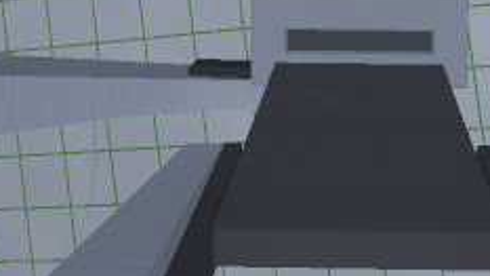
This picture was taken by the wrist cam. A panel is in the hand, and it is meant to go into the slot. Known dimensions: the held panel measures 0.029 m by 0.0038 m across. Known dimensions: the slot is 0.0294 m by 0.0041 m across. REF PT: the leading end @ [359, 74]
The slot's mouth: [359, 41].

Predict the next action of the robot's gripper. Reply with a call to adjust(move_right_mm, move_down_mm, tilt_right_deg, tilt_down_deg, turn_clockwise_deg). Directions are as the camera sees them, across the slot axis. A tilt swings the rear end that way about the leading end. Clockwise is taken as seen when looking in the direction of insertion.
adjust(0.0, 0.0, 0, 0, 0)
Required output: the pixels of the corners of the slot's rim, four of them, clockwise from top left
[286, 30], [432, 32], [432, 52], [286, 50]
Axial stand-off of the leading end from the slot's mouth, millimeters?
Hard to tell from nearly end-on: roughly 19 to 39 mm. A look from the side would help.
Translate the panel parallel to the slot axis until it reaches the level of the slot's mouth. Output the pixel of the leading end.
[359, 41]
